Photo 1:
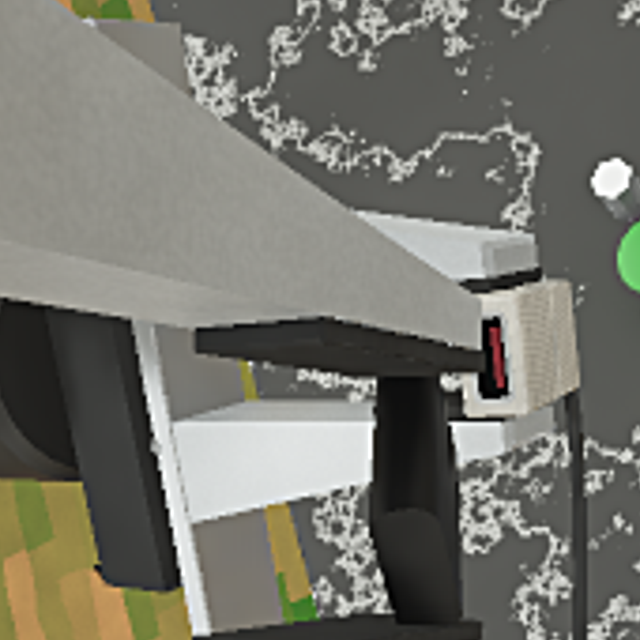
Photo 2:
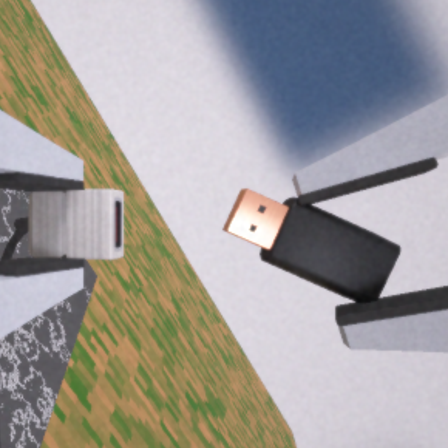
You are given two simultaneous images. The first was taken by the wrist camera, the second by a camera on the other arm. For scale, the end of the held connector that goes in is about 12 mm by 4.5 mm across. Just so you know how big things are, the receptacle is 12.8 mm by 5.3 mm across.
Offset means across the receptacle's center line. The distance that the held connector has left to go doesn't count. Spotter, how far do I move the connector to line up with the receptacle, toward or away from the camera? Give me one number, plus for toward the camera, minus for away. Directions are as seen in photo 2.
+4 mm

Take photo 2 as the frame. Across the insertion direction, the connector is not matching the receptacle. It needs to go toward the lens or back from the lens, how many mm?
Toward the lens, 4 mm.

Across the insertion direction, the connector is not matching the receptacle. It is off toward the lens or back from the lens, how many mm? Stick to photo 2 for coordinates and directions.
Back from the lens, 4 mm.

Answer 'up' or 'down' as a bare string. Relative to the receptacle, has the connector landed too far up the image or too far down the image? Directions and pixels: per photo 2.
up

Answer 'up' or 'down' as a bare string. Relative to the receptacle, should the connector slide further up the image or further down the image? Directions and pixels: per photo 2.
down

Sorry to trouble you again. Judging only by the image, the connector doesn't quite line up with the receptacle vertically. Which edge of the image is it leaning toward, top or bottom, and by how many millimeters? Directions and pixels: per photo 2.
Top, 4 mm

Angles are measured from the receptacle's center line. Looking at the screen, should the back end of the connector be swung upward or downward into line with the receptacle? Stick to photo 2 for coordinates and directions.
upward

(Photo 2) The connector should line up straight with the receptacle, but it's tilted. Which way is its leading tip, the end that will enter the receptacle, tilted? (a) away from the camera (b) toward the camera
b

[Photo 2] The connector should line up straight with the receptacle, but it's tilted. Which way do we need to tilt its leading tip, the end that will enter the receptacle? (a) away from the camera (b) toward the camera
a

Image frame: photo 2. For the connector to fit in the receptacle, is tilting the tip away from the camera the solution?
Yes
